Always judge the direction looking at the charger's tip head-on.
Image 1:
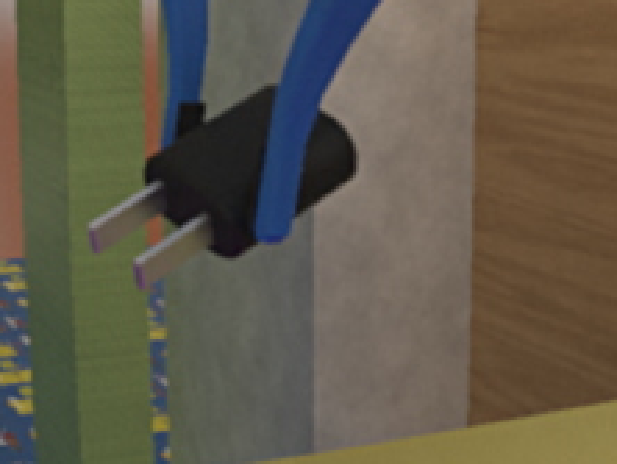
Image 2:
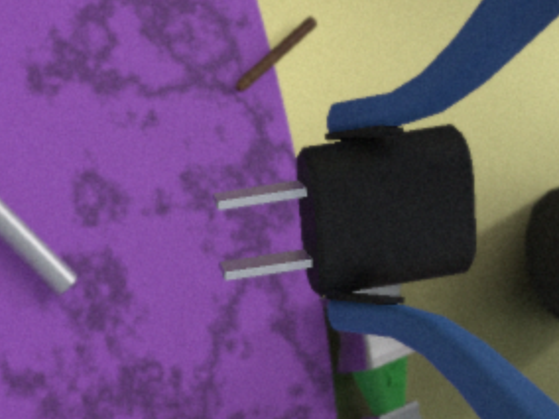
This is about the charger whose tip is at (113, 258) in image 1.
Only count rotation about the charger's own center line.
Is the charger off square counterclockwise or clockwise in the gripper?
clockwise
